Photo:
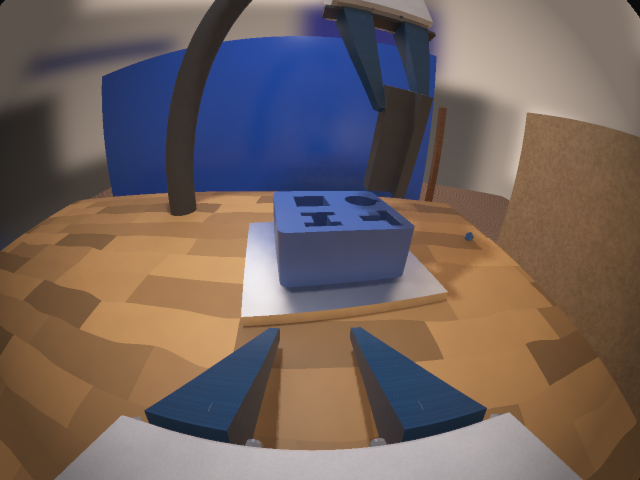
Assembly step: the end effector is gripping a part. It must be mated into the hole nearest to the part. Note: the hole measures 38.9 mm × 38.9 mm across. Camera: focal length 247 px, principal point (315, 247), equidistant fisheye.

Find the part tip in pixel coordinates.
(381, 188)
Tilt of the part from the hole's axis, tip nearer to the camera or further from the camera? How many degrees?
10° further
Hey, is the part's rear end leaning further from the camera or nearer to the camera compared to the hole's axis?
Nearer
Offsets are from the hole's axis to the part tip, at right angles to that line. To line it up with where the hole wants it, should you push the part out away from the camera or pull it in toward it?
Pull in
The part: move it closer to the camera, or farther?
Closer
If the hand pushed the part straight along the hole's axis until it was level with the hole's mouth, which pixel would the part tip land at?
(377, 212)
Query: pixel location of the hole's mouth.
(378, 217)
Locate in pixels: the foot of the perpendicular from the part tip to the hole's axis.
(382, 191)
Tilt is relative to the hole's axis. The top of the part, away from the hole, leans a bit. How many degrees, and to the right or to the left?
7° to the right
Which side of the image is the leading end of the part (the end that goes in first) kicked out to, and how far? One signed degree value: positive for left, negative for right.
7°
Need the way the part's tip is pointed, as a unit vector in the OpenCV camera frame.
[-0.11, 0.75, 0.65]
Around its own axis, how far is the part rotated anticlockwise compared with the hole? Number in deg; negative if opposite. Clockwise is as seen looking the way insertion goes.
0
